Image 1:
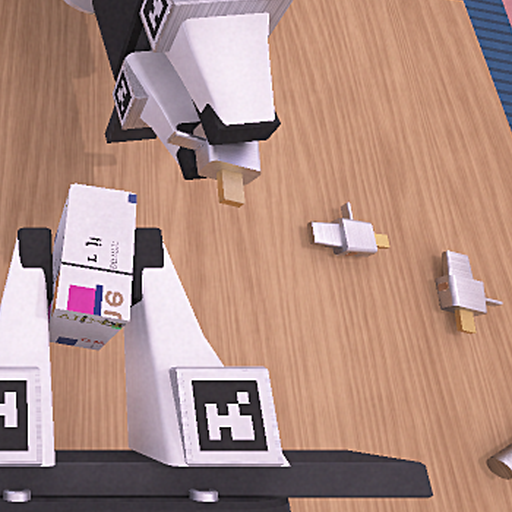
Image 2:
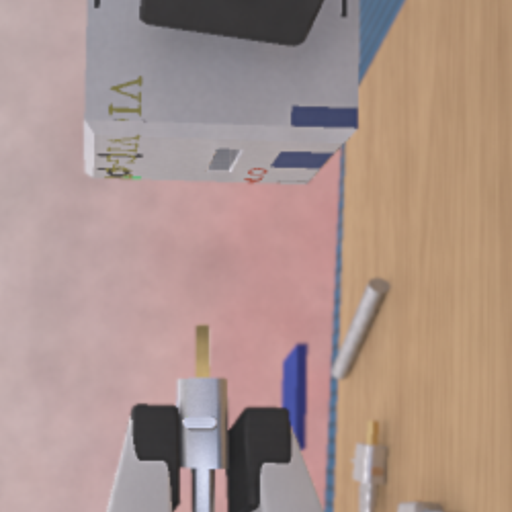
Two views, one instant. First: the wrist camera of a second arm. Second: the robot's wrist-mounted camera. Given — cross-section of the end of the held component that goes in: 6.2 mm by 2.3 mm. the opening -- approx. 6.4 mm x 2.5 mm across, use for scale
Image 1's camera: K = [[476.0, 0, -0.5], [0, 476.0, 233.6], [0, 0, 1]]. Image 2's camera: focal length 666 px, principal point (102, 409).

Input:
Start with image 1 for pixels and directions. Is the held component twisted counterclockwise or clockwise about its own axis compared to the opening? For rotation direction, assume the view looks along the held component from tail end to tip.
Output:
Counterclockwise
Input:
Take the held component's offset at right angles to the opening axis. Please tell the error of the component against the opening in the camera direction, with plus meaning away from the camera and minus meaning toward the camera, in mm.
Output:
+16 mm
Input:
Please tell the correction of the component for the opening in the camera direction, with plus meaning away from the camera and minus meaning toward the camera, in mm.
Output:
-16 mm
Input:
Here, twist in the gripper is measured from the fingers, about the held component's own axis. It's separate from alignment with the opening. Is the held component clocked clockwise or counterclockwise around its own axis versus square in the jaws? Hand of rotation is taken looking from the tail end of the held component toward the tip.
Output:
Counterclockwise
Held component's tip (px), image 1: (231, 203)
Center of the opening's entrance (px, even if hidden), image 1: (89, 218)
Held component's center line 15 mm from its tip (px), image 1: (227, 157)
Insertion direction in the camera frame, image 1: [-0.17, 0.89, -0.42]
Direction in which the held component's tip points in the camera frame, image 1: [-0.13, 0.89, -0.43]
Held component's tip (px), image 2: (202, 328)
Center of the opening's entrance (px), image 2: (223, 161)
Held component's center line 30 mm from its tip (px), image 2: (203, 503)
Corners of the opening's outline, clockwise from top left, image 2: (218, 149), (241, 150), (228, 172), (207, 171)
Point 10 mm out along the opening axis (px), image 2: (222, 246)
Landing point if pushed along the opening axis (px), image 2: (204, 249)
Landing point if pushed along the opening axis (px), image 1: (233, 249)
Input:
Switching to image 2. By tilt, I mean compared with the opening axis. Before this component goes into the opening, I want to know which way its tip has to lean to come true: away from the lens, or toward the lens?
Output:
Toward the lens
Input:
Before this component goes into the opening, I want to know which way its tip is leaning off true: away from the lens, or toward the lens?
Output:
Away from the lens
